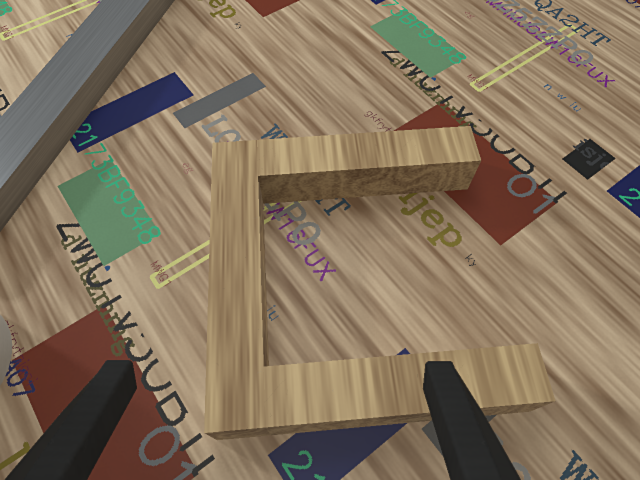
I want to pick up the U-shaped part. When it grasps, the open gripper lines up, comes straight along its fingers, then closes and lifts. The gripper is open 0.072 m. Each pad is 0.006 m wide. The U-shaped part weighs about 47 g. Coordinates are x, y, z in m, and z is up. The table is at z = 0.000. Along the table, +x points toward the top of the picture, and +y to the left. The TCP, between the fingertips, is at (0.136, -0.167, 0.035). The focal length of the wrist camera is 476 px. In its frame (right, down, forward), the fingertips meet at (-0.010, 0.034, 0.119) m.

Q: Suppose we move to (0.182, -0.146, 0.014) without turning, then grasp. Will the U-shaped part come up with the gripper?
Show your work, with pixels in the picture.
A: Open fingertips: (120, 249) and (336, 249)
Their height above the table: 0.014 m
Way in: clear.
The fingers overlap it by 0.010 m from their tips.
Width at the pads: 0.016 m
Once gripped, the pads press on it head-on.
Weight: about 47 g
Center of mass: (327, 268)
The pads can hold that.
Answer: Yes

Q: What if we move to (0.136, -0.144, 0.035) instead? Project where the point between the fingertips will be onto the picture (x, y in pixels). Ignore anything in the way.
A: (188, 374)

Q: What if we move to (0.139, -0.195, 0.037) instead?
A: (392, 361)

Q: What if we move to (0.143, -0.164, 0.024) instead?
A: (273, 357)

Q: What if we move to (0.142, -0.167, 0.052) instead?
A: (274, 332)

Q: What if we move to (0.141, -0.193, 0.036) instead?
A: (386, 355)

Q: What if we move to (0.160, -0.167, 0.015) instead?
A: (287, 310)
